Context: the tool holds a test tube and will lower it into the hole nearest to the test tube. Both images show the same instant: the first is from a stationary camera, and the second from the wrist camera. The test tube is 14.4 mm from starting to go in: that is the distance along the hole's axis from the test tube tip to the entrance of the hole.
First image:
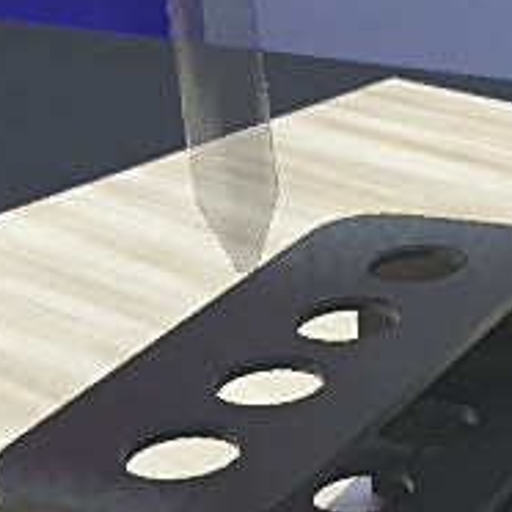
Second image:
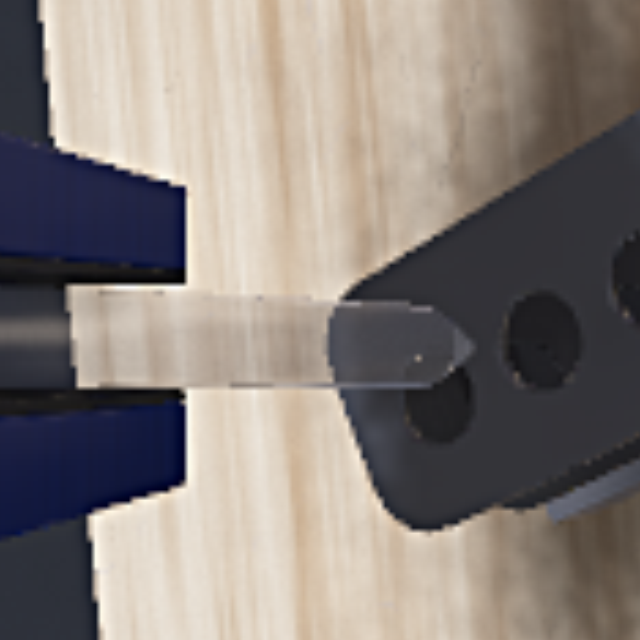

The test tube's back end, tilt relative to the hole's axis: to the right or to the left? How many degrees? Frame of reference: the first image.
left, 2 deg
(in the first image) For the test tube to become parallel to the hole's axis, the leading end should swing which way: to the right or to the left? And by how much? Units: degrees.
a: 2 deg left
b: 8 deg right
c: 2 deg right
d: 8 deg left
a
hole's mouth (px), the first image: (269, 379)
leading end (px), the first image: (247, 269)
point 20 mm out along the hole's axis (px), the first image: (255, 220)
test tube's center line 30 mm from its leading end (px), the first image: (214, 25)
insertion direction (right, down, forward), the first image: [0.09, 0.99, 0.10]
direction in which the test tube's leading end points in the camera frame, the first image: [0.13, 0.99, 0.05]
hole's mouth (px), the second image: (538, 341)
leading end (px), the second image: (465, 347)
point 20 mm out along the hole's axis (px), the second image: (450, 349)
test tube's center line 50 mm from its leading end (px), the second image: (184, 340)
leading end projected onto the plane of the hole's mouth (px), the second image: (527, 341)
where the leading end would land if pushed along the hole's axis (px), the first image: (257, 383)
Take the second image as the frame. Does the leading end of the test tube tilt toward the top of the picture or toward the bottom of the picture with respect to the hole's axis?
down
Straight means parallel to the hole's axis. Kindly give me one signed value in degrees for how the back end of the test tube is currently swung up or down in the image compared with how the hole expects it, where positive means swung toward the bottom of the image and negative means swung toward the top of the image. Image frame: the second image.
-4°
